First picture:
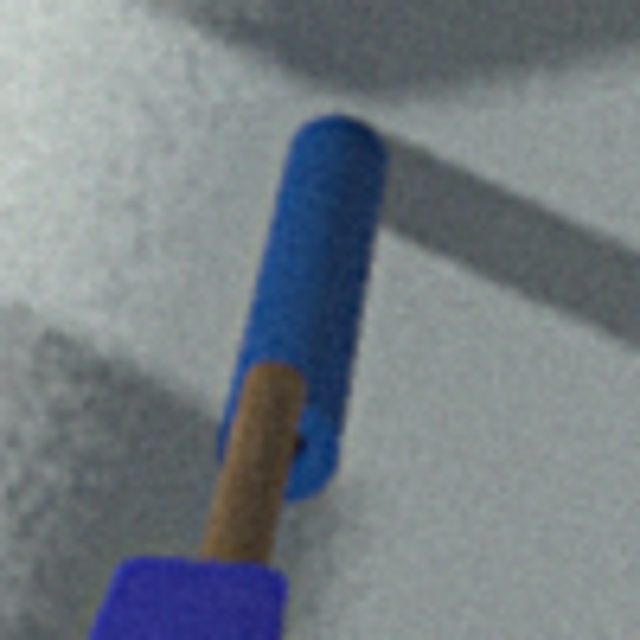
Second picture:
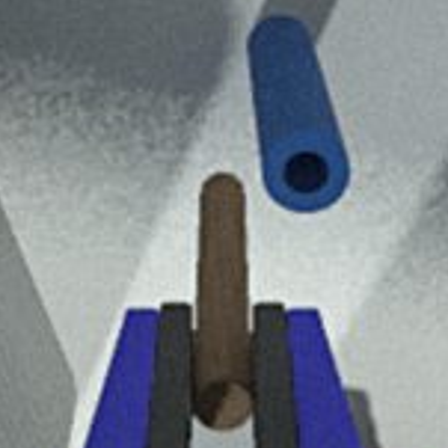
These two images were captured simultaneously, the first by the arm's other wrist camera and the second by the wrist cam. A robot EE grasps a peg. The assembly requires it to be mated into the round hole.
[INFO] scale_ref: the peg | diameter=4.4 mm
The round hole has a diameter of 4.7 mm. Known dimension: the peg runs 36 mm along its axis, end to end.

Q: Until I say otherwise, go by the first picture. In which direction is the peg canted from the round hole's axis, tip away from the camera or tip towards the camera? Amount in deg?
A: 1° away
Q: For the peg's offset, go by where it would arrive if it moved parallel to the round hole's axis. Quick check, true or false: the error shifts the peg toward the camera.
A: True
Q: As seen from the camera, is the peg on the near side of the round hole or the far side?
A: near
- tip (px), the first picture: [274, 386]
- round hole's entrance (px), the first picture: [278, 452]
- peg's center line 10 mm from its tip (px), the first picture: [255, 471]
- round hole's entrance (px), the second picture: [306, 172]
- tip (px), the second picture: [222, 192]
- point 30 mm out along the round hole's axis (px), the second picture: [338, 326]
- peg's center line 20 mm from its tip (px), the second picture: [222, 294]
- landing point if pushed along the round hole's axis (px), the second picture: [221, 174]
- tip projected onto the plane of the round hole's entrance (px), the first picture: [281, 352]
